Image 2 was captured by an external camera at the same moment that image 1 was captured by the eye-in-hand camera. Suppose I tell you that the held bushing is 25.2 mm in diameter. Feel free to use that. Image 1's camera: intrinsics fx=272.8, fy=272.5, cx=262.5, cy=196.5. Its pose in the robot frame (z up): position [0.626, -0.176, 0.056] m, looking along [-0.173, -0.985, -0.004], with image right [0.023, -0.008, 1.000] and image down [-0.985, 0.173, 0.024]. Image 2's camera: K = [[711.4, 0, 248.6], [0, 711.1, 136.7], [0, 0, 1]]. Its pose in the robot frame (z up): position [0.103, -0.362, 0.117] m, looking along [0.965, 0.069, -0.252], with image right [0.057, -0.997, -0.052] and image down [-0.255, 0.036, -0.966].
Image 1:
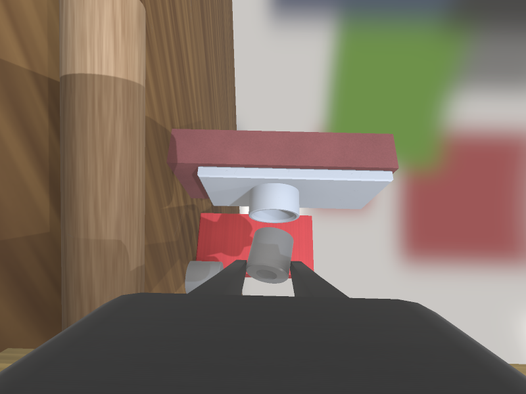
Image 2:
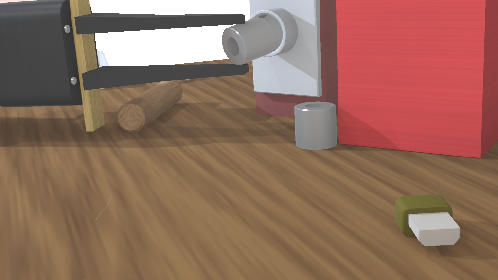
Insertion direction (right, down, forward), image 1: [0.02, -0.94, 0.35]
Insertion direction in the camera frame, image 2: [0.56, -0.24, 0.80]
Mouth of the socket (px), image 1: (273, 216)
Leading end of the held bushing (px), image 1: (273, 238)
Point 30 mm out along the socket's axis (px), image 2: (240, 39)
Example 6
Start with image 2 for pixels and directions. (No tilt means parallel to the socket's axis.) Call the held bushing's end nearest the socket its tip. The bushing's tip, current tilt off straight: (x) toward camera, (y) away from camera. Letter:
x
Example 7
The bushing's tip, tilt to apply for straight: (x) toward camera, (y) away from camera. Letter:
y
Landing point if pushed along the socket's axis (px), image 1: (273, 219)
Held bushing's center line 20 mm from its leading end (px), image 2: (238, 44)
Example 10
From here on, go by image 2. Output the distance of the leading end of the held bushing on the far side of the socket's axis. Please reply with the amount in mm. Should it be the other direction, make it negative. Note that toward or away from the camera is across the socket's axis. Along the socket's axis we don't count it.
-5.6
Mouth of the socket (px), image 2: (265, 33)
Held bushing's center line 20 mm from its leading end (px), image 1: (267, 267)
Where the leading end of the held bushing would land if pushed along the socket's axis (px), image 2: (272, 33)
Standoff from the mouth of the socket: 12.7 mm
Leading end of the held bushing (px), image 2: (262, 36)
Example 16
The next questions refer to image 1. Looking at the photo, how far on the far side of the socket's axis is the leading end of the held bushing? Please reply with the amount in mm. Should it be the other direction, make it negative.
5.7
